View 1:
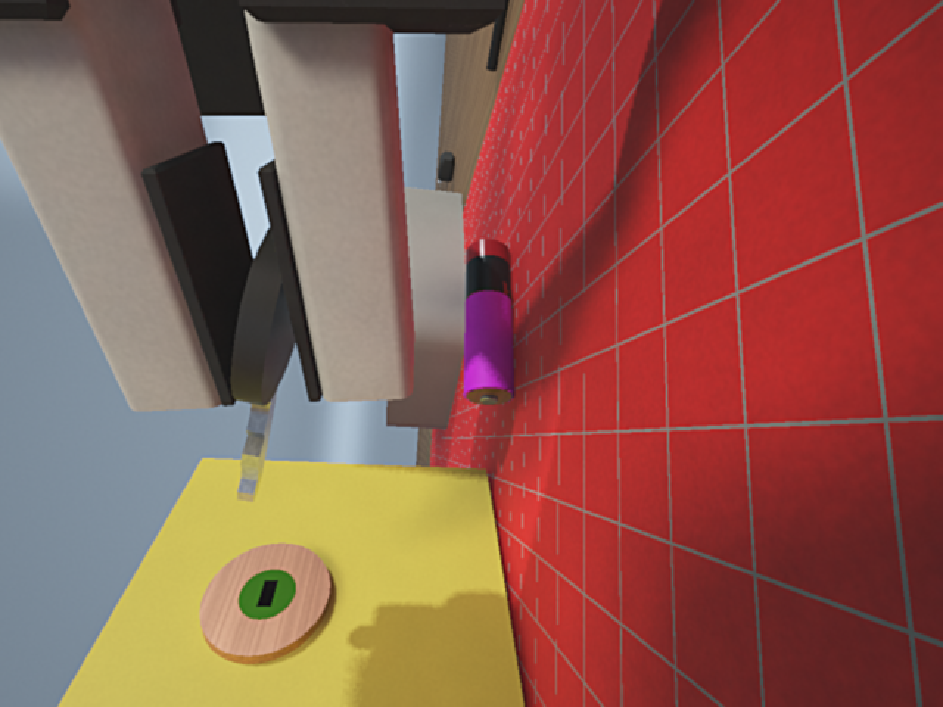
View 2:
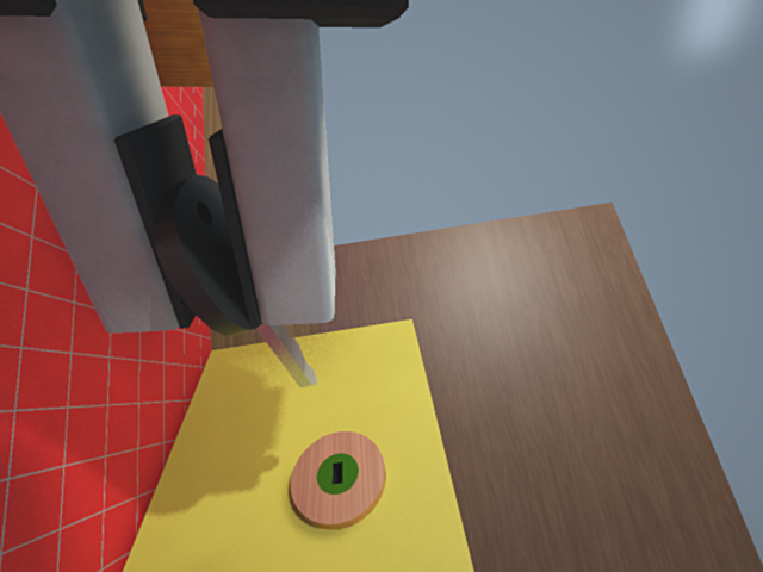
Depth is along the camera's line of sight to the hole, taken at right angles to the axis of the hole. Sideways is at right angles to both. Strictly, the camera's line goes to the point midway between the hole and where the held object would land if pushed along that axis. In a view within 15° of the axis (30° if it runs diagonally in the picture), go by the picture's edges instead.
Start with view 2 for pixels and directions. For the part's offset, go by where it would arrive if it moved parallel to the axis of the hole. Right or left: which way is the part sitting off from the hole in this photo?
right

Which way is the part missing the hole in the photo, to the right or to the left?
It's missing it to the right.

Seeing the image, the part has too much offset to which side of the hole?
The right

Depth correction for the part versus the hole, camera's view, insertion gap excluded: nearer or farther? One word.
nearer

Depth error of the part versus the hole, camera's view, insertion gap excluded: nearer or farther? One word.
farther

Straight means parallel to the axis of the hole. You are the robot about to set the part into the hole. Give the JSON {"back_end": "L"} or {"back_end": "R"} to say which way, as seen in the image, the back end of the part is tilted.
{"back_end": "L"}

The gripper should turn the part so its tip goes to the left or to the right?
So the tip goes to the left.

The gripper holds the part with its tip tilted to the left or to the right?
The tip is tilted to the right.
